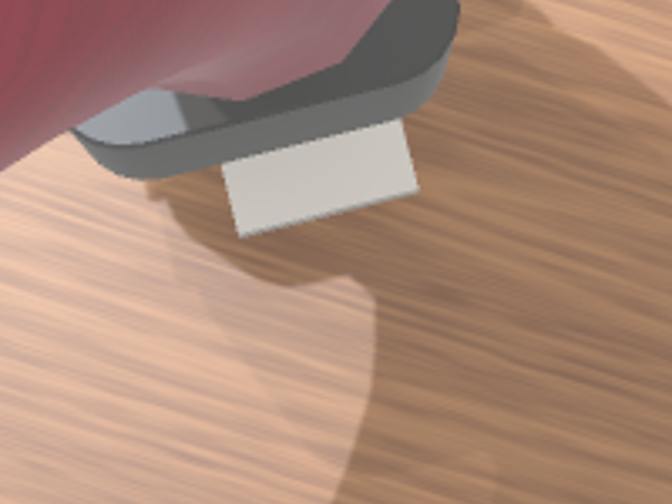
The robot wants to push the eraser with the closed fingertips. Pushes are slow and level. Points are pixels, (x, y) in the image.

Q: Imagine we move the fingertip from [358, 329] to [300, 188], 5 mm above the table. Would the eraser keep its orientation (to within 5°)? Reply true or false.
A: false
